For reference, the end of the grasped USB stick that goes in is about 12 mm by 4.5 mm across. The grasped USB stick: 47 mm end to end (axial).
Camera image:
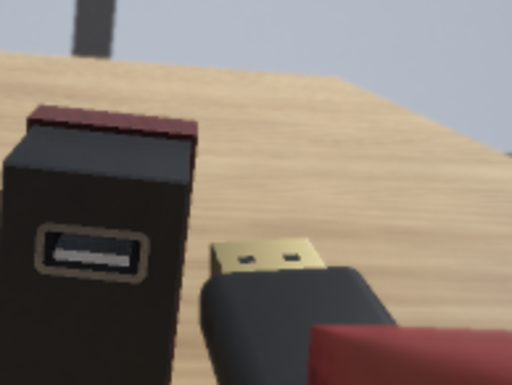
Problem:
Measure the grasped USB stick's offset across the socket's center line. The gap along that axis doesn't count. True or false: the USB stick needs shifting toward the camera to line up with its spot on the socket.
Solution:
False
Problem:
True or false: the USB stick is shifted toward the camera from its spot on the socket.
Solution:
True
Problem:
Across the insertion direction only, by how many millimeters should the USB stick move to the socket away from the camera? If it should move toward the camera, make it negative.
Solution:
+3 mm
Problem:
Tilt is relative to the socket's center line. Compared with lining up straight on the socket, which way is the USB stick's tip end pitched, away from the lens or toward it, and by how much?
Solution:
Toward the lens, 4°
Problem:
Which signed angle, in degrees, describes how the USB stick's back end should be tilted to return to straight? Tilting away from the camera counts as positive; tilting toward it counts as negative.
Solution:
-4°
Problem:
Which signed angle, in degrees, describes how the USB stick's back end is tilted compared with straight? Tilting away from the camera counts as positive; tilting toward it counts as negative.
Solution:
+4°
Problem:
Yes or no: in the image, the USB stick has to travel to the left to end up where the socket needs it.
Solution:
Yes
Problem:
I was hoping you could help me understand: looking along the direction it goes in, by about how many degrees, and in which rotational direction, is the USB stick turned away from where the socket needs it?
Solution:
6° counterclockwise
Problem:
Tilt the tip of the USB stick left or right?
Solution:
Right
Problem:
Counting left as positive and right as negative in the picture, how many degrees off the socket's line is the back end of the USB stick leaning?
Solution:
-8°
